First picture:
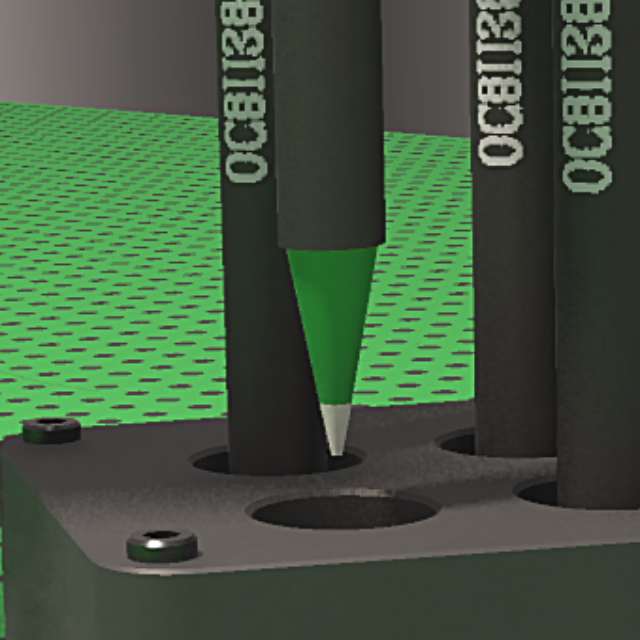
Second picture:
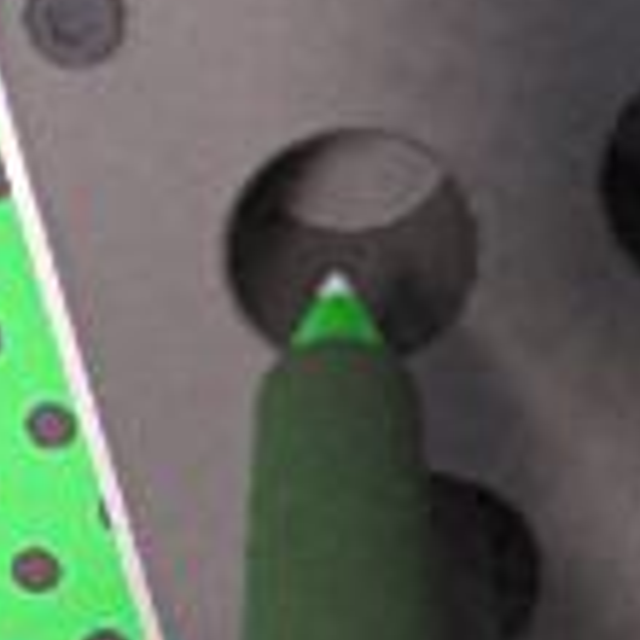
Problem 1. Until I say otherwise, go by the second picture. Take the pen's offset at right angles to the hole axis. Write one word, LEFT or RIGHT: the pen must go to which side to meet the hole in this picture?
RIGHT
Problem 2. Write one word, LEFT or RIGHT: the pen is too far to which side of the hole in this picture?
LEFT
